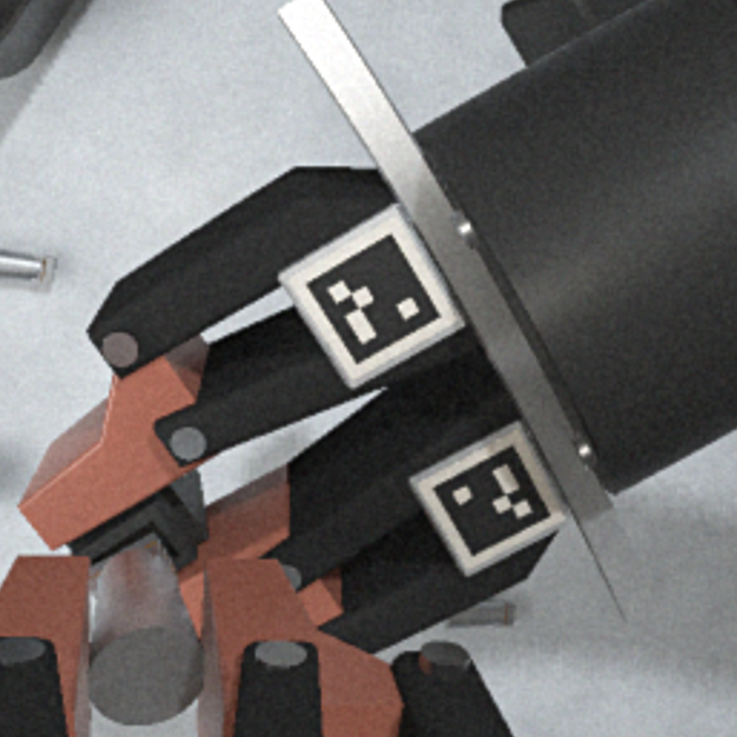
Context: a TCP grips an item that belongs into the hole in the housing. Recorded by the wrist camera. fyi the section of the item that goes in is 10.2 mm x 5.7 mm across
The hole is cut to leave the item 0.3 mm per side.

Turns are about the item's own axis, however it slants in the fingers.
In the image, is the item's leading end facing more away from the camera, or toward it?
away
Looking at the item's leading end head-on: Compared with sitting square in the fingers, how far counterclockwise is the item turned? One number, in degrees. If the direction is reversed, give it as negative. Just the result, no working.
-31
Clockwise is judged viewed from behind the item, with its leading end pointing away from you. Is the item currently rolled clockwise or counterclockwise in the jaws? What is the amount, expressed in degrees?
counterclockwise, 31 degrees
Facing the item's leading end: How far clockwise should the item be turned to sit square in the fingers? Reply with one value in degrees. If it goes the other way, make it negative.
-31
